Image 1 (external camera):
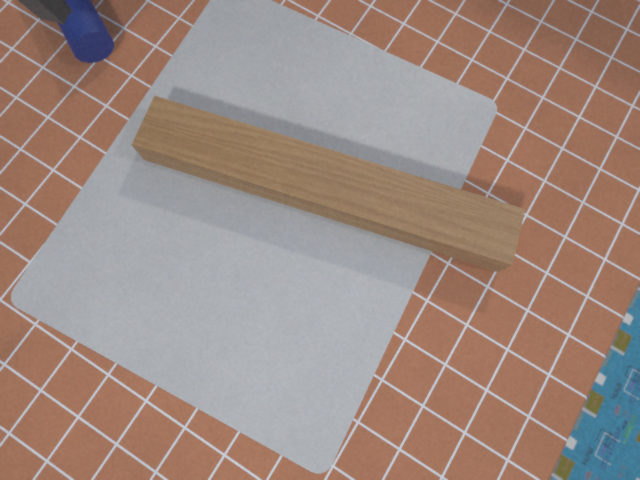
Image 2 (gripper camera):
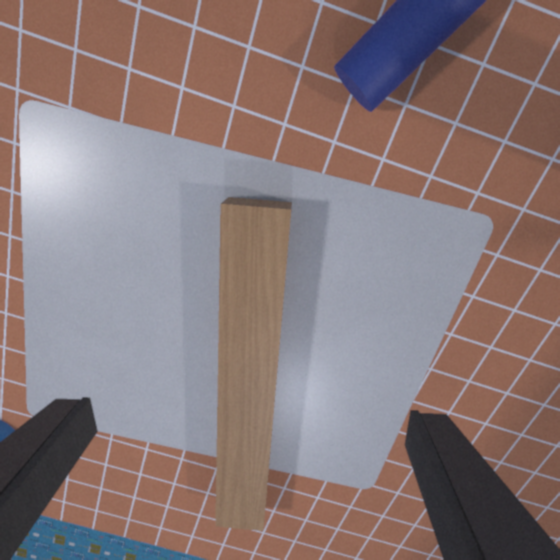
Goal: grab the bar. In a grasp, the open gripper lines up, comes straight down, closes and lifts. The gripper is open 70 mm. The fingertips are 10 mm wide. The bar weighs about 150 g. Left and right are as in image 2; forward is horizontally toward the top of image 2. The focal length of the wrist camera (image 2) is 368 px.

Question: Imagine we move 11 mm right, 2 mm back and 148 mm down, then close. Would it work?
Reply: No.
